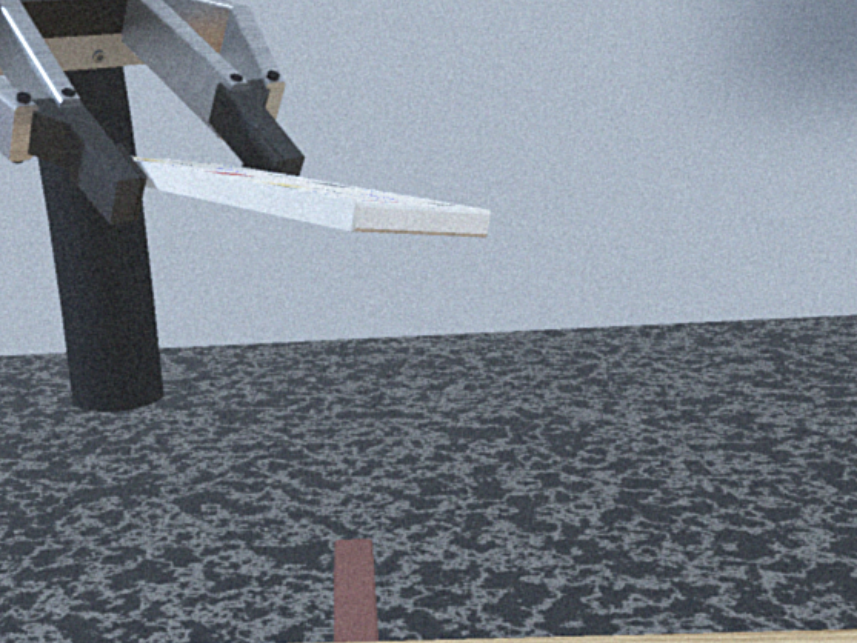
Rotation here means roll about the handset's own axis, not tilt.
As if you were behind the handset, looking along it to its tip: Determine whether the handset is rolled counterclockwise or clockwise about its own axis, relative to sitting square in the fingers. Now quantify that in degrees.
Counterclockwise, 10°
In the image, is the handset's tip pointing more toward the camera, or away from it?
Toward
